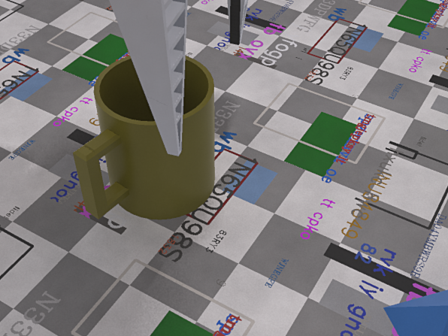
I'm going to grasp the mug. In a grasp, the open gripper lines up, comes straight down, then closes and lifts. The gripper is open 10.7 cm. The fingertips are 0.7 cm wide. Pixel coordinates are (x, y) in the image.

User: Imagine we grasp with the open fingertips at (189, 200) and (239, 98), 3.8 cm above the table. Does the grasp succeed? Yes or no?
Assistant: No
